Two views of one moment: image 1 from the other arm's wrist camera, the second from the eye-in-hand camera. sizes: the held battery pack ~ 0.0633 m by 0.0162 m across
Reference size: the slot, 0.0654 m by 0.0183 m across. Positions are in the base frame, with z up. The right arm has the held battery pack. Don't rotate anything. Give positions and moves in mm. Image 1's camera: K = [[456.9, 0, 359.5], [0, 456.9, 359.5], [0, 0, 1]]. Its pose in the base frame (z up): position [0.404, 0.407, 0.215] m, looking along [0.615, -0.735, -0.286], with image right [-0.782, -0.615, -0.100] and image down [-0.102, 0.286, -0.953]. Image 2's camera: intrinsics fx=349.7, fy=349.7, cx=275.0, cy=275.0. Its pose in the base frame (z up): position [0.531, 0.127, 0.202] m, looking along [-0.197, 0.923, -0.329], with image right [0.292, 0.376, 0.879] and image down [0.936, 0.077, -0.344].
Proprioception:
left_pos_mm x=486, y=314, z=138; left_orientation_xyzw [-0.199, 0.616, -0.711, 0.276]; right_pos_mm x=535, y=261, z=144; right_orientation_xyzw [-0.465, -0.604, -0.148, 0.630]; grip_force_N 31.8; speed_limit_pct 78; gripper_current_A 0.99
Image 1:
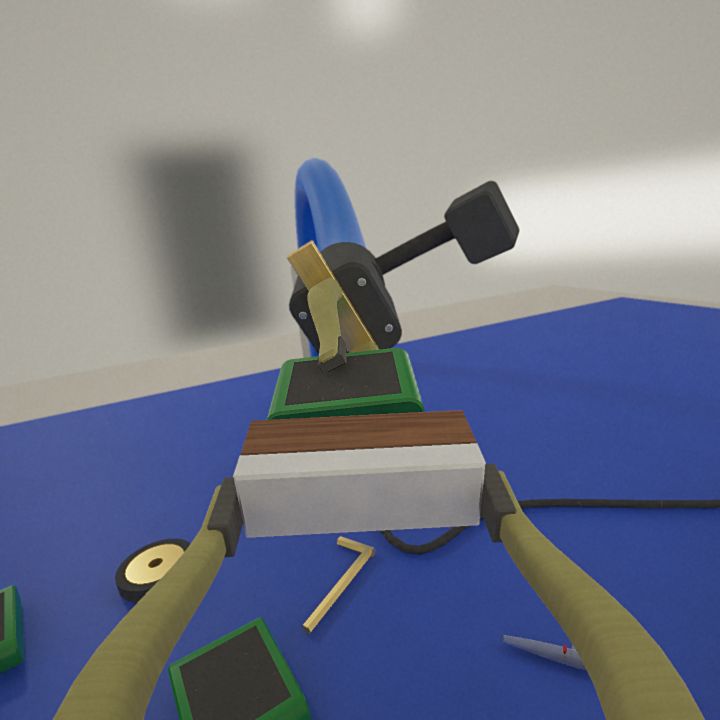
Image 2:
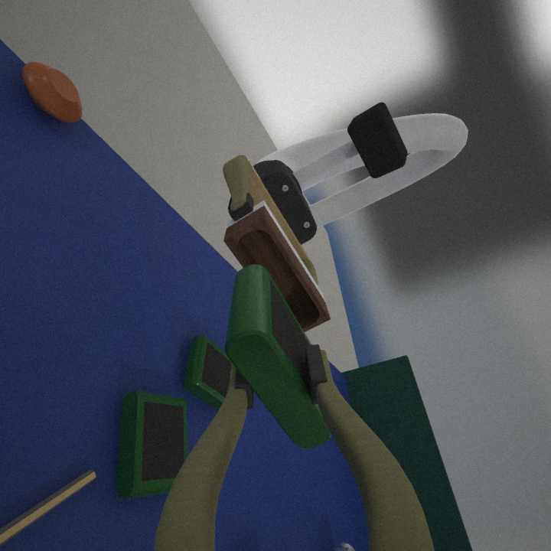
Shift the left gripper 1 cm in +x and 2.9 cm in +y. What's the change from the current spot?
x=10, y=29, z=0
